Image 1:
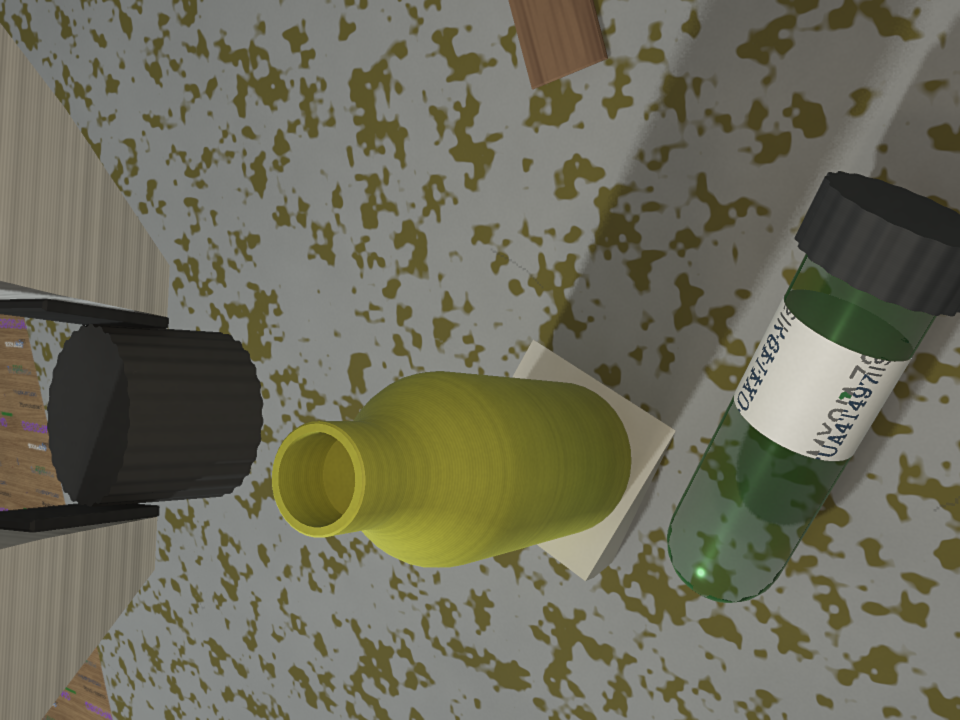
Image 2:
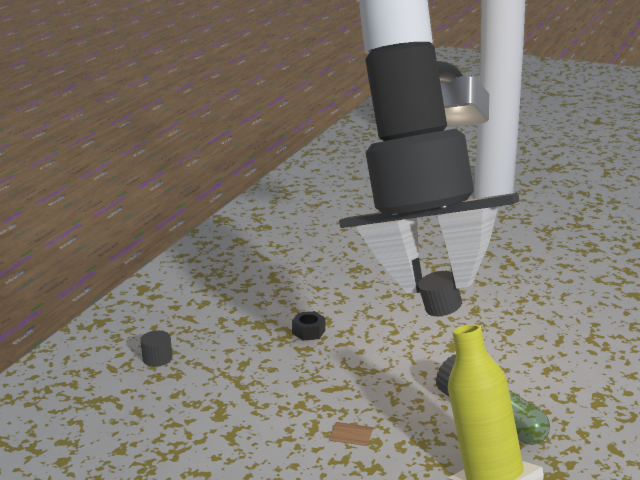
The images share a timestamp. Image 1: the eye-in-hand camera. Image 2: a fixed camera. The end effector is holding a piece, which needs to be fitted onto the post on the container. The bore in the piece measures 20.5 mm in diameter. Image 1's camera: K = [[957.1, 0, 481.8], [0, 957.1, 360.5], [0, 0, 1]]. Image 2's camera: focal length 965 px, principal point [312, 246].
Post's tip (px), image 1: [315, 479]
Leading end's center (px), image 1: [215, 414]
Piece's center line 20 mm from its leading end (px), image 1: [87, 415]
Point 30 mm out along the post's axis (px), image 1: [184, 491]
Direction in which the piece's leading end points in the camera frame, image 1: [0.68, 0.03, 0.73]
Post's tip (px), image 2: [466, 329]
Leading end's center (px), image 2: [443, 306]
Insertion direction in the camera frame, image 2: [0.21, 0.96, 0.18]
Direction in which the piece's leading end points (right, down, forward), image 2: [0.30, 0.86, 0.41]
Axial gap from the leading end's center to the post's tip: 1.89 cm
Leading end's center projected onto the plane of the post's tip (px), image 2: [449, 332]
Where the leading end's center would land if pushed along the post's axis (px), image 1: [294, 414]
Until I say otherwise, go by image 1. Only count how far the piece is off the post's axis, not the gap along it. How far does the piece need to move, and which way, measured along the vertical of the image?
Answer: 11.0 mm toward the bottom
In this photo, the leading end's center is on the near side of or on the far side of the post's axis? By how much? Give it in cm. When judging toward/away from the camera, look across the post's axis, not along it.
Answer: Far side, 0.43 cm
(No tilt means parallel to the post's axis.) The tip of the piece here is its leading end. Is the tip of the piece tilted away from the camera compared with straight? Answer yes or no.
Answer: no
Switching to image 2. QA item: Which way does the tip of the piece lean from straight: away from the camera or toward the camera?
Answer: The tip leans 15° away from the camera.
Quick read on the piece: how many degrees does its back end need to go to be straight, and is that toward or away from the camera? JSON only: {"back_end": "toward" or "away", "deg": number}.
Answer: {"back_end": "away", "deg": 15}
